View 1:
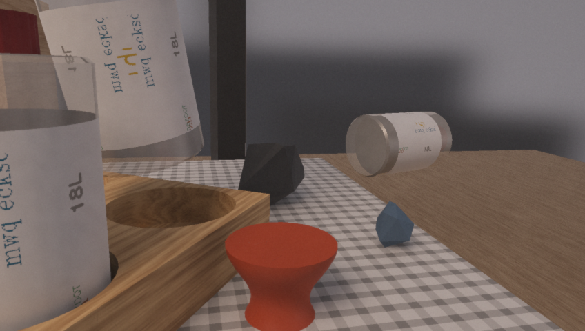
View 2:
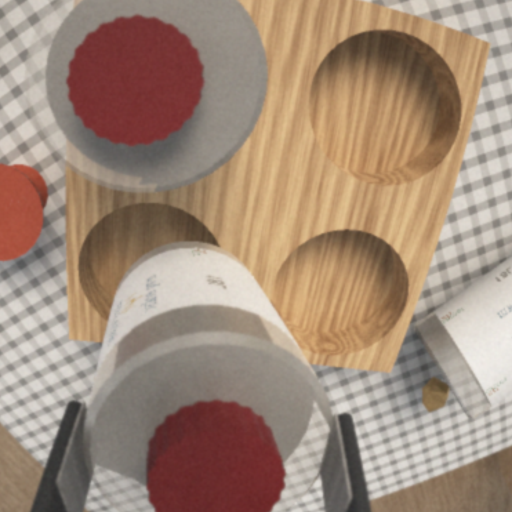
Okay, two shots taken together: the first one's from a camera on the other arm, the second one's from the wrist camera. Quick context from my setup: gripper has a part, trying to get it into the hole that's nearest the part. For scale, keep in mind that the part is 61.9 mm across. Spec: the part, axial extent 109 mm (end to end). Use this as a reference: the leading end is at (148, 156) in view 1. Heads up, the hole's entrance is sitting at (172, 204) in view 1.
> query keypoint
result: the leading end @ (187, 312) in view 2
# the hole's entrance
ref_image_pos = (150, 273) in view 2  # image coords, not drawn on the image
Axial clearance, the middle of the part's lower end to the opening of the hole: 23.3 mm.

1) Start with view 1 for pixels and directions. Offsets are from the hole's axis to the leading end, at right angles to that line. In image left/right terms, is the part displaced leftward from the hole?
Yes
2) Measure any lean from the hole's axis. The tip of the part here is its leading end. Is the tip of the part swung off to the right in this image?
Yes.
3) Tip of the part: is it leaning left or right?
Right.
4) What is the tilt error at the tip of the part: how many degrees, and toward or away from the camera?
5° away from the camera
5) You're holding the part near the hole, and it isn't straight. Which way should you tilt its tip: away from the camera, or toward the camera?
toward
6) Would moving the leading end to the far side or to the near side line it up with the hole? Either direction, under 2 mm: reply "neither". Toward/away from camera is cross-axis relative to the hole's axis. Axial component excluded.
Near side
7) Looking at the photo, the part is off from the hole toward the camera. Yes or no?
No
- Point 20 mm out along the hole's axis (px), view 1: (170, 168)
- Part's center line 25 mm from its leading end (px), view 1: (136, 112)
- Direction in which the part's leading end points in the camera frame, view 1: [0.11, 0.93, 0.35]
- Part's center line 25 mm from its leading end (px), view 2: (191, 336)
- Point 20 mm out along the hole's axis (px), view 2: (145, 294)
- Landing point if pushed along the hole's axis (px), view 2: (189, 287)
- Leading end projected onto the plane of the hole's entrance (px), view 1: (150, 197)
